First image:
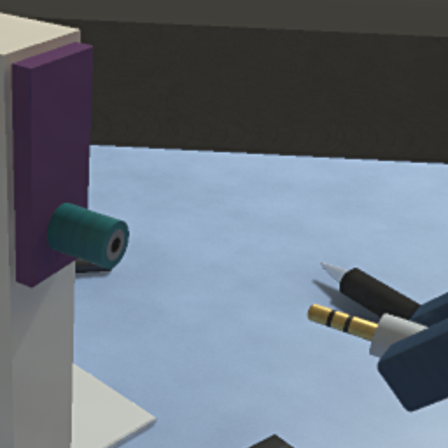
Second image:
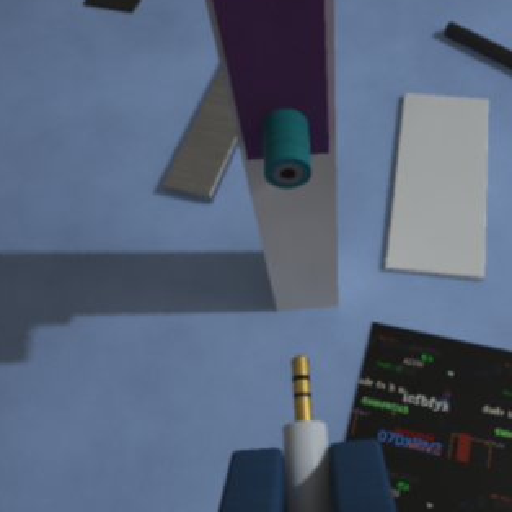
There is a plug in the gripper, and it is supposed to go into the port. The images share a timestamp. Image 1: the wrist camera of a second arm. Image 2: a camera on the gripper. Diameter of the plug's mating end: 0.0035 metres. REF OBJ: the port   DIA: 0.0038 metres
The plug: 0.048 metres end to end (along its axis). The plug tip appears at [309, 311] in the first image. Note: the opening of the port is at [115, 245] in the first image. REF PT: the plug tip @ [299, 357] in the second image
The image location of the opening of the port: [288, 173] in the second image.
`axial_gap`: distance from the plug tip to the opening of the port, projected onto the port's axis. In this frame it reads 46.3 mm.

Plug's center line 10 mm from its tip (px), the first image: [358, 327]
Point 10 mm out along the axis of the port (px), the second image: [290, 208]
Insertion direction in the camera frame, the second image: [-0.07, -0.89, 0.45]
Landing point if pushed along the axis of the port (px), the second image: [287, 173]
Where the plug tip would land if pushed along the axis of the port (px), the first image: [115, 244]

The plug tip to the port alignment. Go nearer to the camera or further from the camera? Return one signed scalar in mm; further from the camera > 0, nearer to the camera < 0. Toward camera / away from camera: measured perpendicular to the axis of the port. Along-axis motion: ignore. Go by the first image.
0.0
